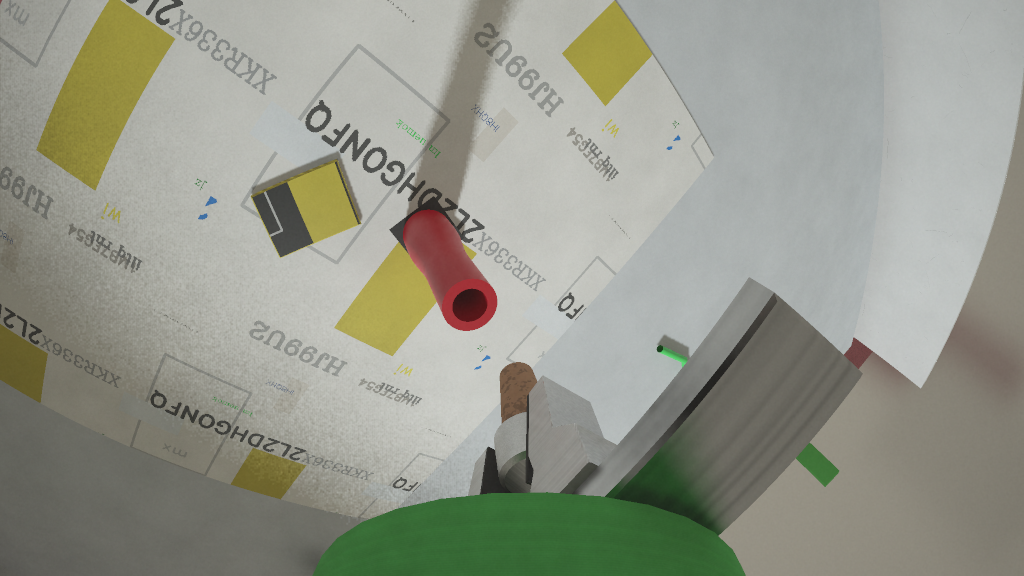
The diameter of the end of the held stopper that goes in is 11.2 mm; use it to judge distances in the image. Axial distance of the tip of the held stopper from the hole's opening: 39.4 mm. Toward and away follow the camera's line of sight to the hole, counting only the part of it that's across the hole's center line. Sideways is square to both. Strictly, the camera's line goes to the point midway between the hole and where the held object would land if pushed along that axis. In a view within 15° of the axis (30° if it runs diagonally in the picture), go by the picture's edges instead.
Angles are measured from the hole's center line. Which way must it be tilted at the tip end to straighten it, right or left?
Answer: left
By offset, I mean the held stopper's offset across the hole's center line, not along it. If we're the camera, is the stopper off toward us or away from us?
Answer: away from us
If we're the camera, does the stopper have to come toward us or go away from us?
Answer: toward us
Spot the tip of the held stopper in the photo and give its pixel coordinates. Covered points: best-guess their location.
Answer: x=516, y=375
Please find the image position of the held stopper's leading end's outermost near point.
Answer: x=509, y=364
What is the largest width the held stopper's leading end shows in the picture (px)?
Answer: 34
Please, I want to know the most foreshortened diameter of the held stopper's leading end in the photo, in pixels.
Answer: 26
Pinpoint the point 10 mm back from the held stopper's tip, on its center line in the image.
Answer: x=522, y=401
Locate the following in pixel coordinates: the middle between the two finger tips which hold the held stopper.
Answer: x=530, y=434
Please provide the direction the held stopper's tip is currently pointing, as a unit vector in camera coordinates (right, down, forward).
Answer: [-0.13, -0.45, 0.88]
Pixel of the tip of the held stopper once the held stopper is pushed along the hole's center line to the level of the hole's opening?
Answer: x=475, y=309
